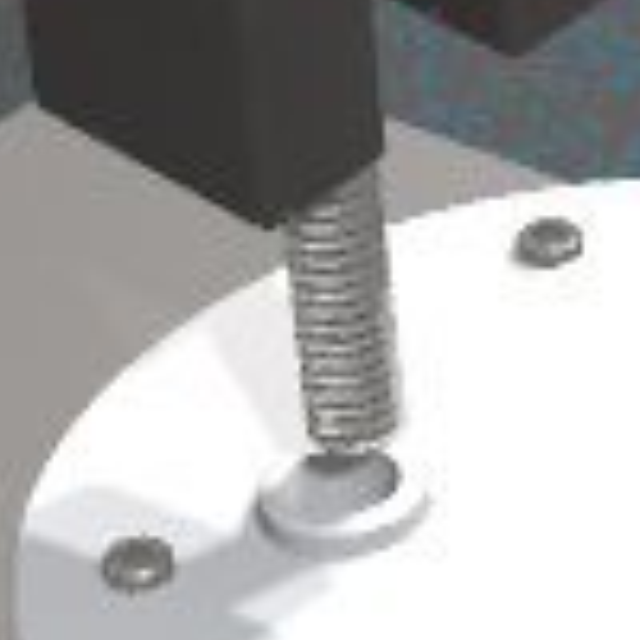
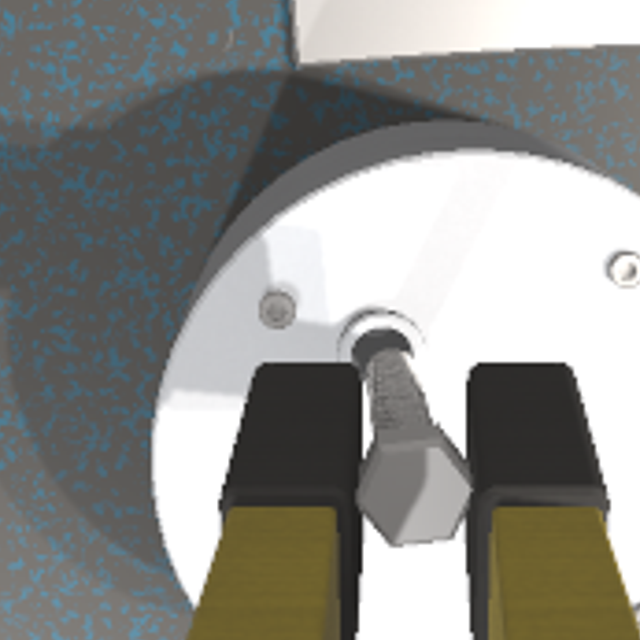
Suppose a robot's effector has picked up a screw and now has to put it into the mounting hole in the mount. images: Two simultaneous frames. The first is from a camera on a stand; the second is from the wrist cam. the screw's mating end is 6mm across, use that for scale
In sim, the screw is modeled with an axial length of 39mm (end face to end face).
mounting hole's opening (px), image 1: (341, 481)
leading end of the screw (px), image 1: (358, 428)
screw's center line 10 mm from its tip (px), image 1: (340, 282)
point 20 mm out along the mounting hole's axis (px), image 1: (306, 187)
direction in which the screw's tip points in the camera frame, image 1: [0.07, 0.89, 0.46]
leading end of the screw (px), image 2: (391, 374)
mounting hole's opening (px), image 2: (382, 357)
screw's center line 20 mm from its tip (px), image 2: (402, 428)
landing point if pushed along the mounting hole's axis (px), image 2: (389, 365)
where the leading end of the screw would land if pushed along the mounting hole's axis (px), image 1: (364, 479)

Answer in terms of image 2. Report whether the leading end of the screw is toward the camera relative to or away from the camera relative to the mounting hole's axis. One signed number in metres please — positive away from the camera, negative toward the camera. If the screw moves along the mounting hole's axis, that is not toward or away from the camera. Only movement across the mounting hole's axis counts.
0.001

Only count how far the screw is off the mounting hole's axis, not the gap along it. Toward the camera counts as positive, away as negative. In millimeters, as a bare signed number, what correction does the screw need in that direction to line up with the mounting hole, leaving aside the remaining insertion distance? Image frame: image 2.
1

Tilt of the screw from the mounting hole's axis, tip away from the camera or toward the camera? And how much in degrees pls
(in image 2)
0°

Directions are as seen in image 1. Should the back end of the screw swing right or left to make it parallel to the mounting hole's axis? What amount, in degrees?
0°
